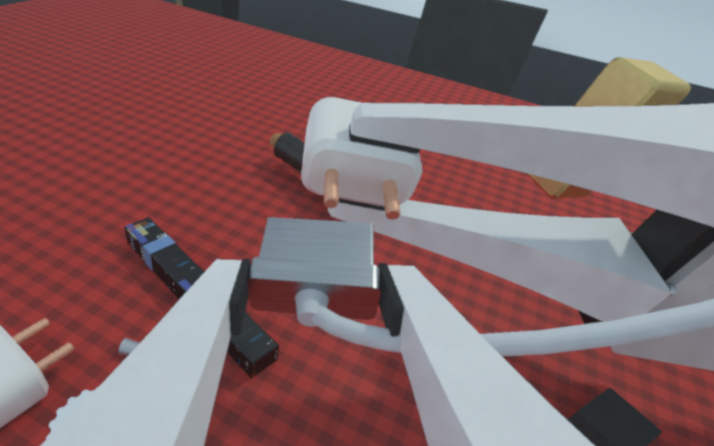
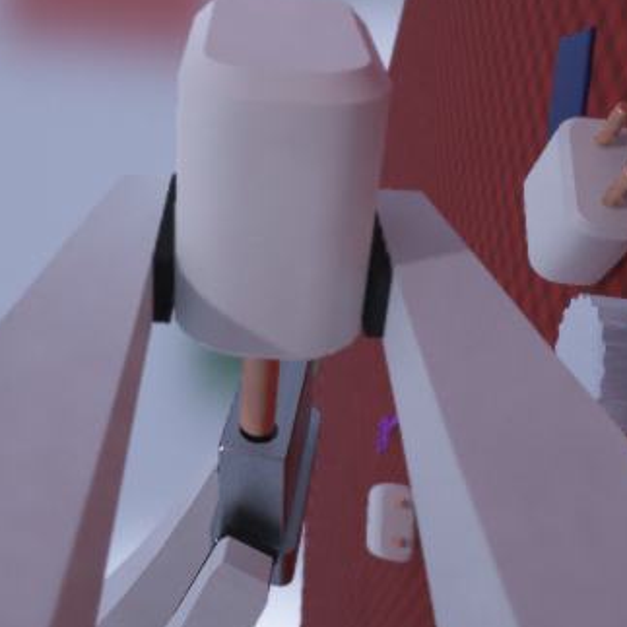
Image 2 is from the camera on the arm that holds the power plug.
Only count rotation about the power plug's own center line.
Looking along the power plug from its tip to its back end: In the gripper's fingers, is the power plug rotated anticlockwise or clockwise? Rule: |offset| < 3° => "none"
none

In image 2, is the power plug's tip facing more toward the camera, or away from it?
away
